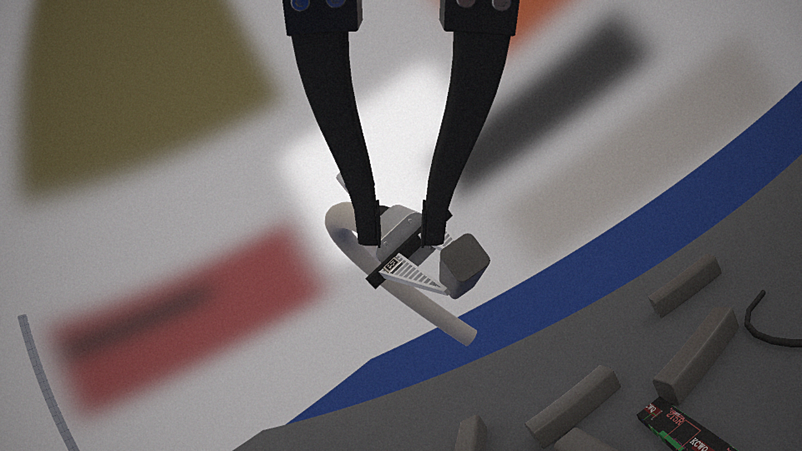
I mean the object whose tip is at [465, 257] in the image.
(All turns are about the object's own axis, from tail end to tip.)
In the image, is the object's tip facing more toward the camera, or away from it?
Toward
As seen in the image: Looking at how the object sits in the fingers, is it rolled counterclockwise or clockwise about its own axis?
Clockwise
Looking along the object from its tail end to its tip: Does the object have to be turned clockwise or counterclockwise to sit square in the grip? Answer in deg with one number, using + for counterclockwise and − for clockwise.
-10
